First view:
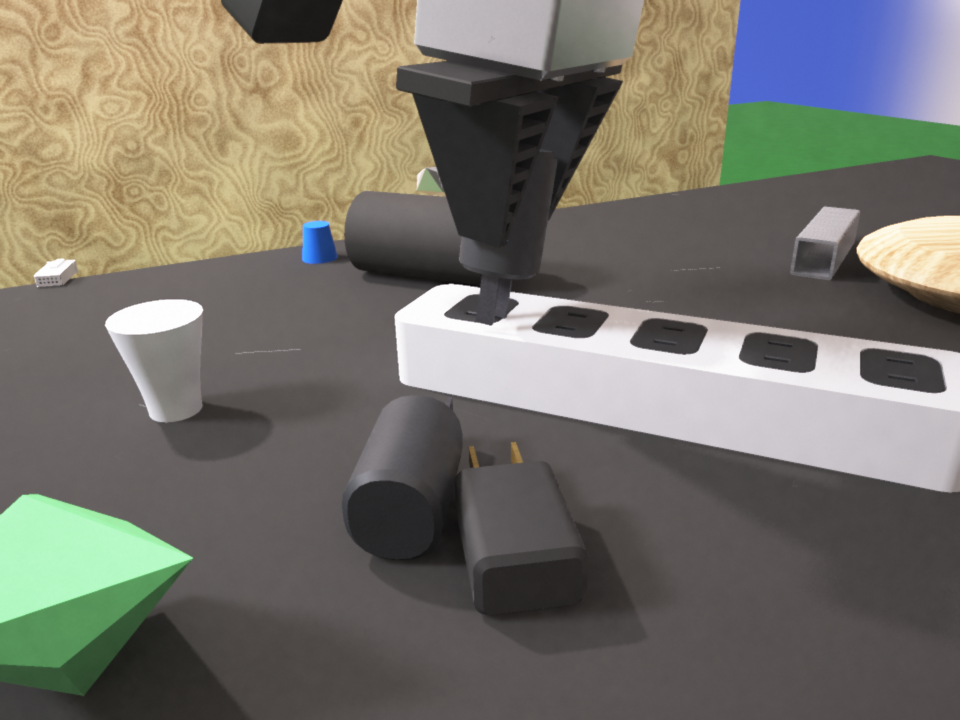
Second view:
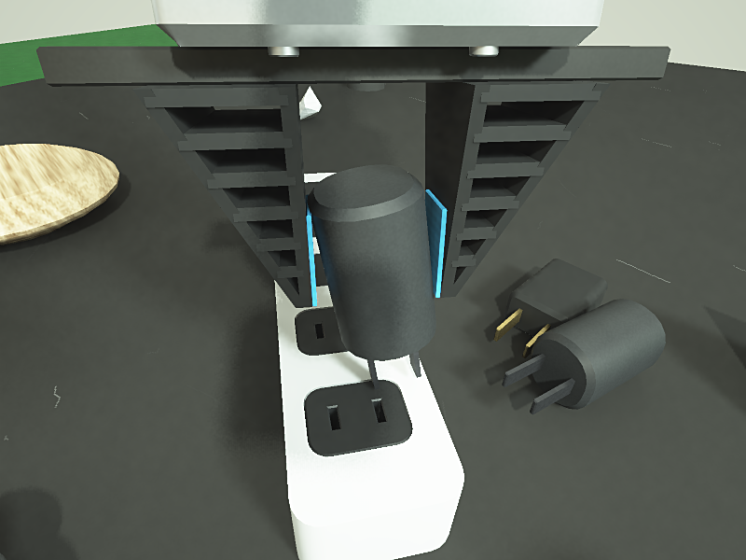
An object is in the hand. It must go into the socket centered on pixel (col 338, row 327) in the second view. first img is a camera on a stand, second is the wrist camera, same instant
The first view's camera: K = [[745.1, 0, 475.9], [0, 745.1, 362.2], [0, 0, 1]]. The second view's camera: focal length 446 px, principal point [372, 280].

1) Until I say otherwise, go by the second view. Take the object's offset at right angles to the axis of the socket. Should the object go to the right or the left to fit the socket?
It should go to the left.
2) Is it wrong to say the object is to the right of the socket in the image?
No
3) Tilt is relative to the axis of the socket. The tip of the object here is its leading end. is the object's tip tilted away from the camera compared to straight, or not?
no
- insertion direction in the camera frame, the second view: [-0.03, 0.80, 0.60]
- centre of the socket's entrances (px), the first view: [570, 321]
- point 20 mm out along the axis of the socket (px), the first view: [572, 268]
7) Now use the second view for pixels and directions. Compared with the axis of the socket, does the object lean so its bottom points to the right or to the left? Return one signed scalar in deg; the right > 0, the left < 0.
10.6
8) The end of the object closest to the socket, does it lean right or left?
It leans right.
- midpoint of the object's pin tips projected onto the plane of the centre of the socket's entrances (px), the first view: [491, 324]
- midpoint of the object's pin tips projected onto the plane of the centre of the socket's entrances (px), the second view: [395, 380]
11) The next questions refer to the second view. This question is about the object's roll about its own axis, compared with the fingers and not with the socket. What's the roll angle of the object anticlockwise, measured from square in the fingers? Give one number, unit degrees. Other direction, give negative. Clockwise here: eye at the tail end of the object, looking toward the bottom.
4.7
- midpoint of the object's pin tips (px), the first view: [491, 320]
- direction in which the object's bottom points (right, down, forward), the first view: [-0.13, 0.94, 0.33]
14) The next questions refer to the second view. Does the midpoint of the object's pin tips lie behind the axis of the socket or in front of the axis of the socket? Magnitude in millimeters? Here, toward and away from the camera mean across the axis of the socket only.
22 mm in front
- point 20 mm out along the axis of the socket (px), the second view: [337, 280]
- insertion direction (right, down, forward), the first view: [0.03, 0.90, 0.43]
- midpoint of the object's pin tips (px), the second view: [395, 376]
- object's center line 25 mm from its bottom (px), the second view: [384, 310]
